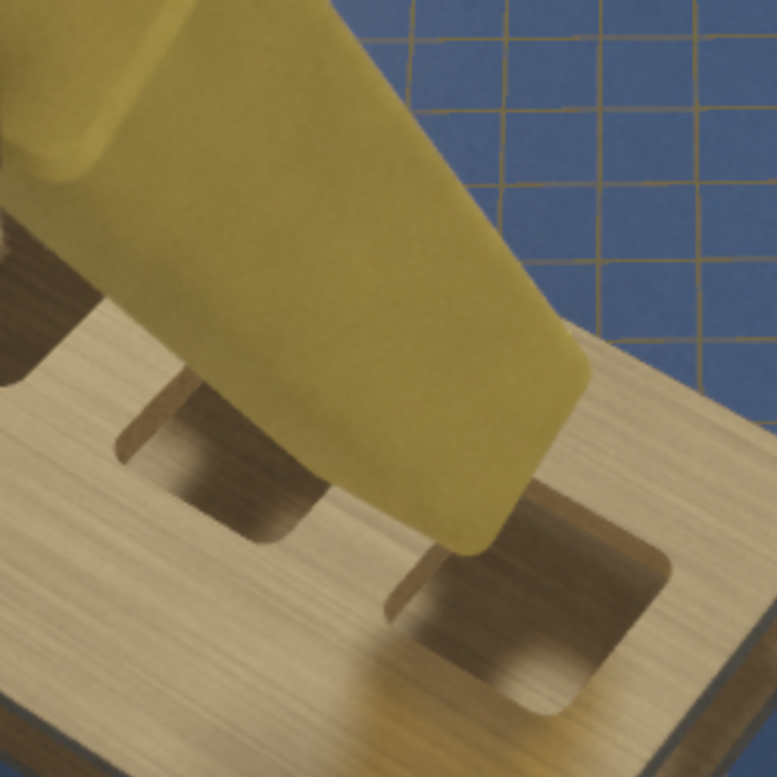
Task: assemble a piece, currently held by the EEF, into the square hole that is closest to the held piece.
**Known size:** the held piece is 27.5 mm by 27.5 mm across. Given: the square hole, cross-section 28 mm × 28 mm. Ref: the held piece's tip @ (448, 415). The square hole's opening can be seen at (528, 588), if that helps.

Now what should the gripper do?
Tilt the piece's back end 15° to the right and 12° further from the camera, pivoting on its tip. Move the piece 6.1 mm to the right and 7.9 mm nearer to the camera. Then slide it straight in.
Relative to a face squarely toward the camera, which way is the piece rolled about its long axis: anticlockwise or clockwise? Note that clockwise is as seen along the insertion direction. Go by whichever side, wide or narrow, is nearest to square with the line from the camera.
anticlockwise
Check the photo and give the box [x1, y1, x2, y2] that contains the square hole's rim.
[371, 461, 683, 724]
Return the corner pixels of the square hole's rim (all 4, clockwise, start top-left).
(505, 461), (683, 563), (553, 724), (371, 614)
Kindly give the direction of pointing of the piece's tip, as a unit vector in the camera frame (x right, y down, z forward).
[0.22, 0.19, 0.96]
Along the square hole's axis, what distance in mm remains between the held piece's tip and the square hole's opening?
26.9 mm
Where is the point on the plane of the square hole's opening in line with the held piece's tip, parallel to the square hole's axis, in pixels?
(471, 544)
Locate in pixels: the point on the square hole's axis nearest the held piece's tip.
(510, 463)
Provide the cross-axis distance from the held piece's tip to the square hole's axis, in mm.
10.0
